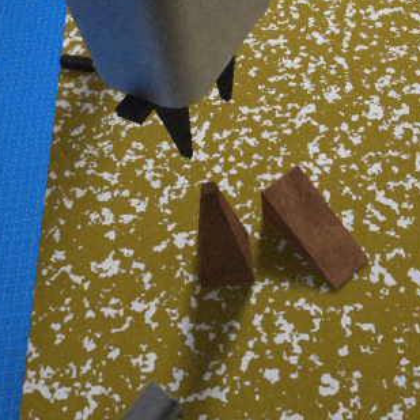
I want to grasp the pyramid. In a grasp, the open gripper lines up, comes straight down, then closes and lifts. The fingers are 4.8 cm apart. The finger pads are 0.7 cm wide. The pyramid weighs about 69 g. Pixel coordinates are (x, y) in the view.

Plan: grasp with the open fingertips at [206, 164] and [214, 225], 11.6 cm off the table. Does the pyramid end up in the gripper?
Yes.
